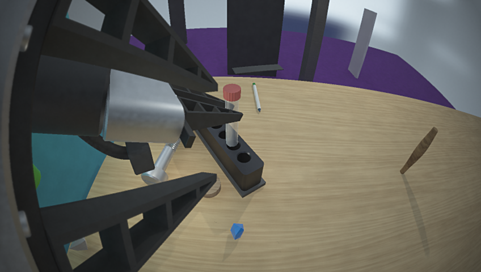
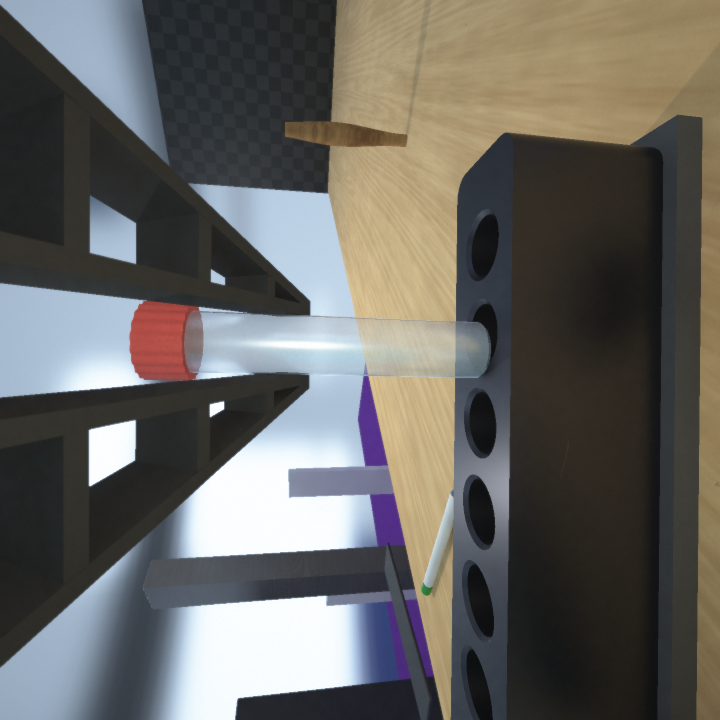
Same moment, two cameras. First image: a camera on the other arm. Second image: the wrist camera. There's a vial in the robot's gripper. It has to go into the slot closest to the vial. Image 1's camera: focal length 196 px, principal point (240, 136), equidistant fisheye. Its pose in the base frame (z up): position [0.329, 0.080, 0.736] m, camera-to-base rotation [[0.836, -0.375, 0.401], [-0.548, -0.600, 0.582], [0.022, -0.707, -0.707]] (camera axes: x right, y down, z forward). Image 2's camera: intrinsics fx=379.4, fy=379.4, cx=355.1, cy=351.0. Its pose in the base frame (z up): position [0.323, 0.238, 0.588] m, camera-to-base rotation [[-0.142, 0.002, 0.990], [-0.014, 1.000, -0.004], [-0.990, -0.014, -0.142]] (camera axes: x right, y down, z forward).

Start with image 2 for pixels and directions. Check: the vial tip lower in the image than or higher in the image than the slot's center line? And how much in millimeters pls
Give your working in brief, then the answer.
Tip at (478, 350), slot at (479, 334)
Gap along the axis ≈ 0.2 mm
Pushed straight in, it lands at (479, 350)
Its miss has a component of 16.0 px down in the image
Scale that way ≈ 3.58 px/mm
Offset = 16.0 / 3.58 = 4.5 mm
Answer: lower, 4.5 mm
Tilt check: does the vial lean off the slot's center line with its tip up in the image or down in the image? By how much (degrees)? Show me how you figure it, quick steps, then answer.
Tip at (478, 350)
50 mm back along its center line: (297, 344)
If it were straight, that would be at (297, 347)
The difference has a component of 2.5 px up in the image
At about 3.83 px/mm, that's 2.5 / 3.83 = 0.7 mm
Its back end leans asin(0.7 / 50) = 1° that way, so its tip points down in the image
Answer: down, 1°
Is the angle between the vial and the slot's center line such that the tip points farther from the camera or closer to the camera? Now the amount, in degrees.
0°
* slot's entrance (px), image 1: (233, 145)
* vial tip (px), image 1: (231, 142)
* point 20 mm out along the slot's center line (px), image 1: (233, 134)
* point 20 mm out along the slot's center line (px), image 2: (410, 332)
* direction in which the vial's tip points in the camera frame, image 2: [0.99, 0.03, 0.14]
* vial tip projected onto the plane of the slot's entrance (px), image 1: (231, 142)
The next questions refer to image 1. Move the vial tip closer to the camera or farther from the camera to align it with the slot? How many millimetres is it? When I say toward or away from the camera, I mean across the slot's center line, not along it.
closer, 3.9 mm
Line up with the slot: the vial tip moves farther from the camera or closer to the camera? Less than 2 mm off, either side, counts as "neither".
closer
